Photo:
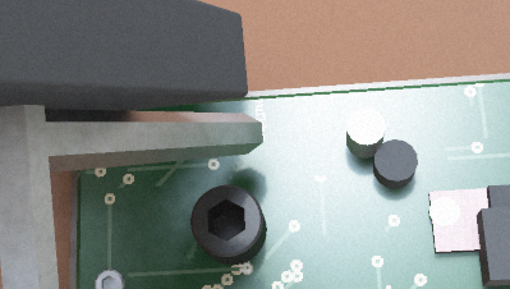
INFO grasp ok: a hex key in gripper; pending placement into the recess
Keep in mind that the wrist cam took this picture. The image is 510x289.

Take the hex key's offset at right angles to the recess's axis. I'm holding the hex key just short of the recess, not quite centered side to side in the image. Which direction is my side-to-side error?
Rightward.

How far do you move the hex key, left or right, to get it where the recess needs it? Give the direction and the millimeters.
3.3 mm left

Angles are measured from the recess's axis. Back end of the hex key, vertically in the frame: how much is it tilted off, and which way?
16°, down

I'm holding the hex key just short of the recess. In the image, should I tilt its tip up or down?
Down

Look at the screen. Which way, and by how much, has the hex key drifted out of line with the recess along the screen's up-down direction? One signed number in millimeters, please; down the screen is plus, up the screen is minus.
-11.6 mm

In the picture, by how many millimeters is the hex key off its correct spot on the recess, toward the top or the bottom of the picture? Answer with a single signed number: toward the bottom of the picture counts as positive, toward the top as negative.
-11.6 mm

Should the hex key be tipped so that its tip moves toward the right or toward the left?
Its tip should move toward the left.

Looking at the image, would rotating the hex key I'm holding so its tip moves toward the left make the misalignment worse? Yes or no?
No
